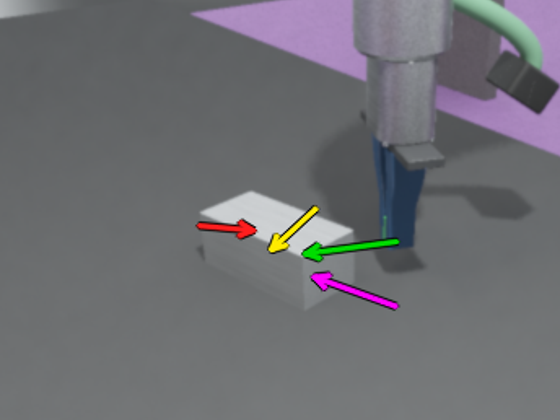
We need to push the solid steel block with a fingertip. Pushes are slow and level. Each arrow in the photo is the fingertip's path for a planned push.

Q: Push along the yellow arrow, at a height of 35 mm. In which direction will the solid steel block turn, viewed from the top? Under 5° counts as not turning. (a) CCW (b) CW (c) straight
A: b
